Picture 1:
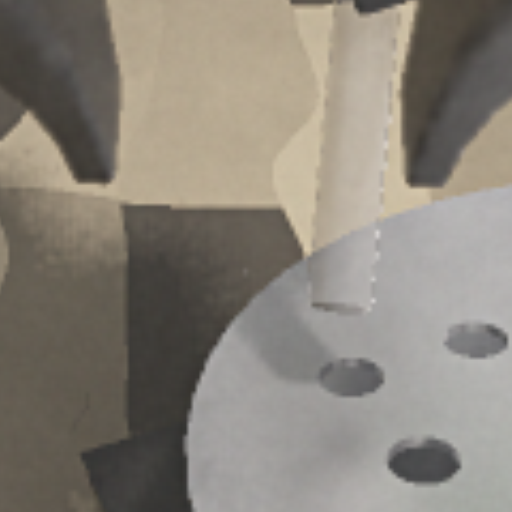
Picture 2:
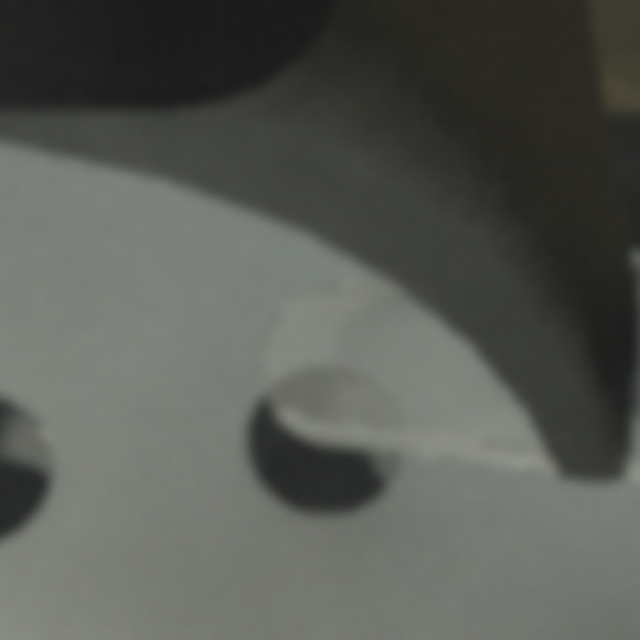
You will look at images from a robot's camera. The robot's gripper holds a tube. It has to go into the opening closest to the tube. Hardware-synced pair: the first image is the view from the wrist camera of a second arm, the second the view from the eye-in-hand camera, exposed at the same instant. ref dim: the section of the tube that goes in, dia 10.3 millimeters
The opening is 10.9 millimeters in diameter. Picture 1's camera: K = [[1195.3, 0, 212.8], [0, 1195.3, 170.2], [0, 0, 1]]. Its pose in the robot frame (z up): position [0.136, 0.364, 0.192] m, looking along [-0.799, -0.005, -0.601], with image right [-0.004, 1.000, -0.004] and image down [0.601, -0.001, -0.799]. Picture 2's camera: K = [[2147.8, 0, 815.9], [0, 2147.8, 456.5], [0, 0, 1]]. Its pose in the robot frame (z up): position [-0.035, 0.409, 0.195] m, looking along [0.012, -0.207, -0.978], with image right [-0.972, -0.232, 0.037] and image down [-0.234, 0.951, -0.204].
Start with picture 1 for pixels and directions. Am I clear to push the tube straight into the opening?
Not yet. Tilt the tube's back end 8° left and 23° to the near side, pivoting on its tip. Move the tube 2 mm right and 1 mm to the far side. Then guide it straight in.
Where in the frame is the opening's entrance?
[351, 377]
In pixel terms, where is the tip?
[338, 307]
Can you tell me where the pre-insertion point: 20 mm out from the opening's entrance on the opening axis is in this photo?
[347, 271]
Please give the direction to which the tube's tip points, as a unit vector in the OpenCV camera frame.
[-0.09, 0.99, 0.06]
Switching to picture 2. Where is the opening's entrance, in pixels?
[326, 440]
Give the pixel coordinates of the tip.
[334, 364]
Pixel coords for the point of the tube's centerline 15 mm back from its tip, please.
[427, 366]
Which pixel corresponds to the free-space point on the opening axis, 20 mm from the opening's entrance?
[338, 362]
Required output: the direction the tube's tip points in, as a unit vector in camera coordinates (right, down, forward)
[-0.55, -0.04, 0.84]
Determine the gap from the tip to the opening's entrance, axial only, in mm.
14
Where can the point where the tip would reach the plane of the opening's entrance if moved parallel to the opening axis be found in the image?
[327, 417]
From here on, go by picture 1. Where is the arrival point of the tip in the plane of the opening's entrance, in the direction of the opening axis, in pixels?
[341, 379]
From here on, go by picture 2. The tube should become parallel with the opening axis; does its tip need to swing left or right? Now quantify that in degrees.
19° right
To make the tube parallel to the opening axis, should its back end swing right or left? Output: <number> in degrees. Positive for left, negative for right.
19
